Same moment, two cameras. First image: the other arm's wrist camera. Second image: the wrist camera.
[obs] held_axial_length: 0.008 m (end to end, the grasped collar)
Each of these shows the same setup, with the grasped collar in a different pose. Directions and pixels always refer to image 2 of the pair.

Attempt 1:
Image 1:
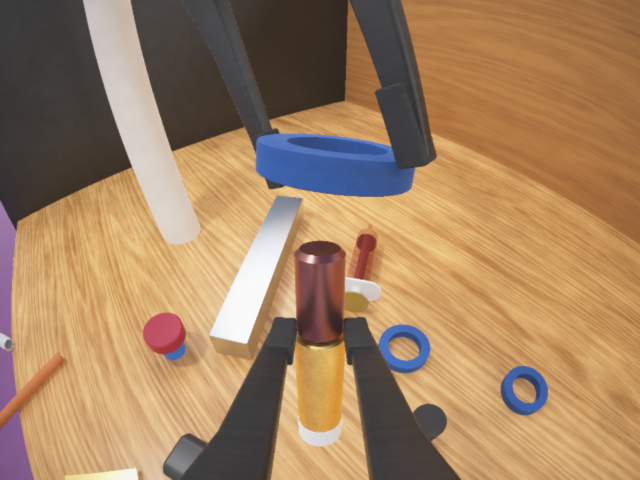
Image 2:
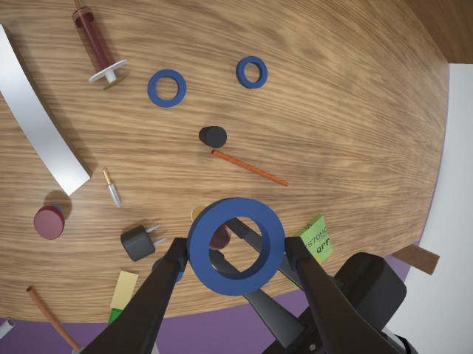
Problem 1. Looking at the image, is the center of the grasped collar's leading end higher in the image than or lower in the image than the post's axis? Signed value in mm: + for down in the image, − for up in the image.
-1
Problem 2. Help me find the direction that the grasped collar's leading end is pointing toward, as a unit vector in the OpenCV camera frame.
[-0.35, 0.04, 0.94]
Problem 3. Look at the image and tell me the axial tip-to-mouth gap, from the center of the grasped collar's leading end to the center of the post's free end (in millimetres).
22 mm

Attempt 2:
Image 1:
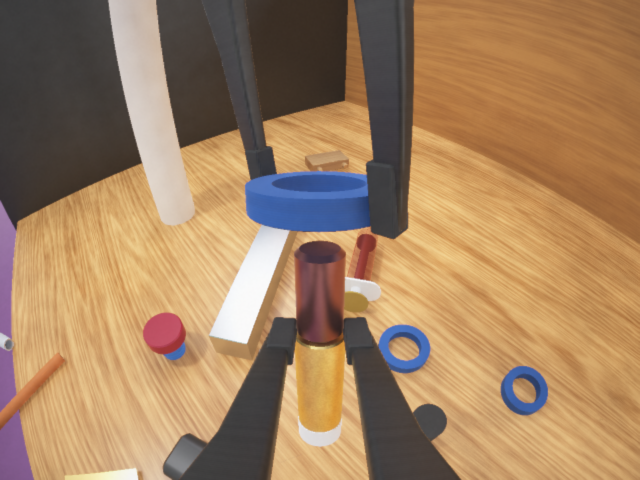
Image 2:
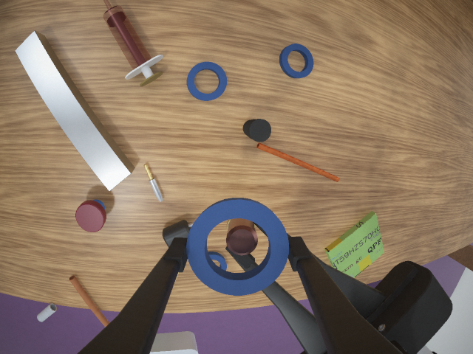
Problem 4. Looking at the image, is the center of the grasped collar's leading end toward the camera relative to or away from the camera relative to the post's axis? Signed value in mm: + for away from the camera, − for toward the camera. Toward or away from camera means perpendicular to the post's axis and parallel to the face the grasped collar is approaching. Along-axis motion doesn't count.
-2
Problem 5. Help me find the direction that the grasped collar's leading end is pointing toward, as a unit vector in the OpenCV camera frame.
[0.00, -0.03, 1.00]
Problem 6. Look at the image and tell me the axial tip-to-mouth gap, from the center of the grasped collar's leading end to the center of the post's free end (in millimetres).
11 mm

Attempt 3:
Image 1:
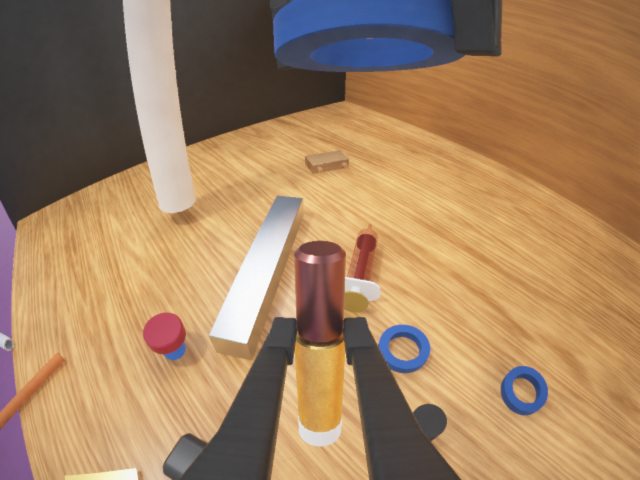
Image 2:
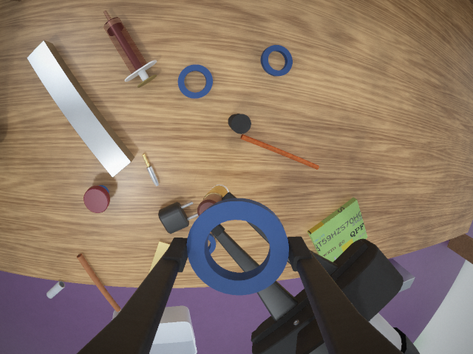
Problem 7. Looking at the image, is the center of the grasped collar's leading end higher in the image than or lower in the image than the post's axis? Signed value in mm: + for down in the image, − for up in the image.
3
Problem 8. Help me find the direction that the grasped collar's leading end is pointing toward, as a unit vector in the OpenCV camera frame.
[0.09, -0.08, 0.99]
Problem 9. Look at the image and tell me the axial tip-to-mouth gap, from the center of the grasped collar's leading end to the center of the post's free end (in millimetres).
52 mm

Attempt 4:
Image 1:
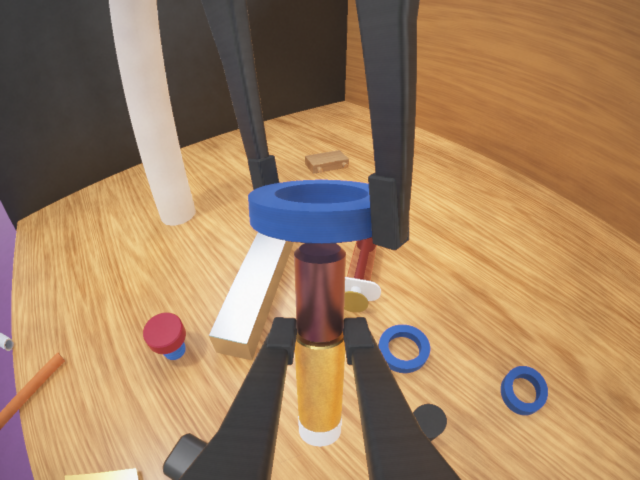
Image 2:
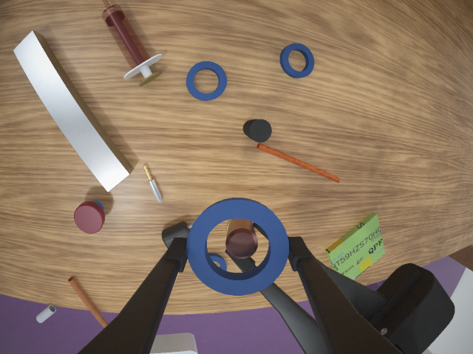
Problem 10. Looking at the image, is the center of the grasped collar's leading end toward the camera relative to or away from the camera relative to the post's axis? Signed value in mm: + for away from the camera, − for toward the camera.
-3
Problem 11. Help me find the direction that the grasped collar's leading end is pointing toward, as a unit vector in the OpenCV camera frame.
[0.01, -0.03, 1.00]
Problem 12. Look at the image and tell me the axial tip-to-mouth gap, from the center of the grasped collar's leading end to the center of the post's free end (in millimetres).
8 mm
